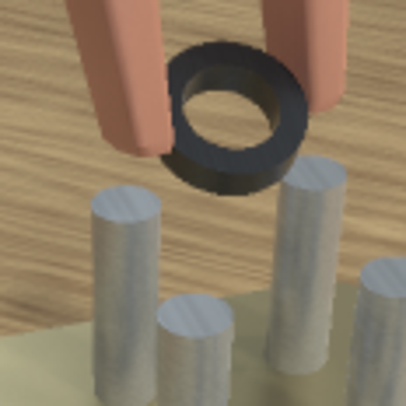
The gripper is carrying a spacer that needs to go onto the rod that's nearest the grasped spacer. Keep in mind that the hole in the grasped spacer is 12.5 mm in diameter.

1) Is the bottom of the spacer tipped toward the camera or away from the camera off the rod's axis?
Away

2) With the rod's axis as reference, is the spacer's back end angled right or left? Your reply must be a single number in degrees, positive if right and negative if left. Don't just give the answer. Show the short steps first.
Bottom at (223,131)
10 mm back along its center line: (239,81)
If it were straight, that would be at (227,57)
The difference has a component of 12.7 px right
At about 8.12 px/mm, that's 12.7 / 8.12 = 1.6 mm
Its back end leans asin(1.6 / 10) = 9° that way, so its bottom points left
Answer: 9
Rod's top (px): (194,314)
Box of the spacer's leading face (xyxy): [147, 67, 299, 197]
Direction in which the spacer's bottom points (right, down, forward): [-0.14, 0.33, 0.93]
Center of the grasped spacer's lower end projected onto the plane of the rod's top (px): (214,313)
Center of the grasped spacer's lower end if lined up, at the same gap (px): (202,133)
